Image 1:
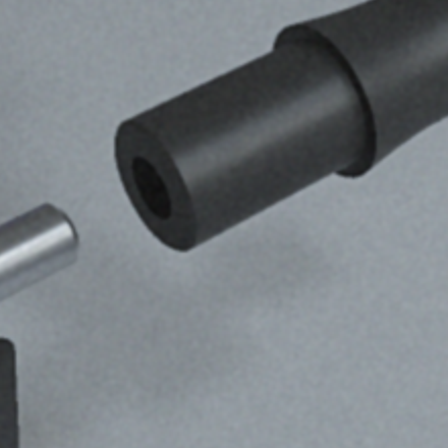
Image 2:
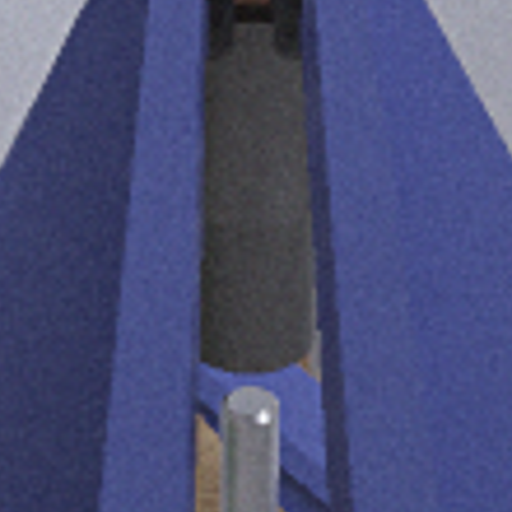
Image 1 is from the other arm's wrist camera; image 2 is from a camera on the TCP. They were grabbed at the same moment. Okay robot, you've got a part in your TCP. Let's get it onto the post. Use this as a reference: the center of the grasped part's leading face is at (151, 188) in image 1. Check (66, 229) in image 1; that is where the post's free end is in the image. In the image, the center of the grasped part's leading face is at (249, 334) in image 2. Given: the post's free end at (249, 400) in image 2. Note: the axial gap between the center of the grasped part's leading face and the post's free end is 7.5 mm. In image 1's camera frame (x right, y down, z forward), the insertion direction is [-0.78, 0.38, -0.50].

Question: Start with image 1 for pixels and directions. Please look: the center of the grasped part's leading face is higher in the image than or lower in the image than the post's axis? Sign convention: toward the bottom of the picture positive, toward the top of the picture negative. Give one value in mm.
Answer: 0.1

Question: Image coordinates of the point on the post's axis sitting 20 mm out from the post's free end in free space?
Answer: (281, 121)

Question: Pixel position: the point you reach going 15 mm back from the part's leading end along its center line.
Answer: (305, 110)

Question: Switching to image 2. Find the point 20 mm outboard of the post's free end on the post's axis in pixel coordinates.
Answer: (250, 219)

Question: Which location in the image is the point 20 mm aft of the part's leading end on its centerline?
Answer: (250, 143)

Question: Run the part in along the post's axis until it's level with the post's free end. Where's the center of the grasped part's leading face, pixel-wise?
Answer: (249, 399)

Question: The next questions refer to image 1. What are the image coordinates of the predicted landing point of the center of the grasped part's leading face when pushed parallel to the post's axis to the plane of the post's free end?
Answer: (66, 231)
